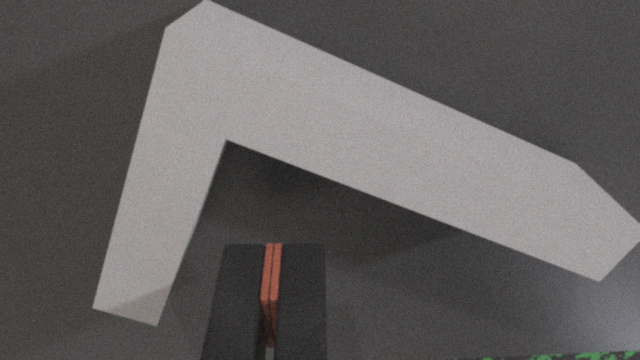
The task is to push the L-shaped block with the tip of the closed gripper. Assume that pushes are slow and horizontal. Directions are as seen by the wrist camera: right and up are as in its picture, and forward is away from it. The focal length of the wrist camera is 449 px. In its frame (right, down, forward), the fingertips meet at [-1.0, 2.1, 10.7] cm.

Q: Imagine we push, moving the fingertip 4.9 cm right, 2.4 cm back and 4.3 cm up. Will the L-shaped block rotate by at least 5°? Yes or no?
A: Yes

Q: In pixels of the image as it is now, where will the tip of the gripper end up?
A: [531, 61]

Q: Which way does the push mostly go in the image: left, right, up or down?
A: right
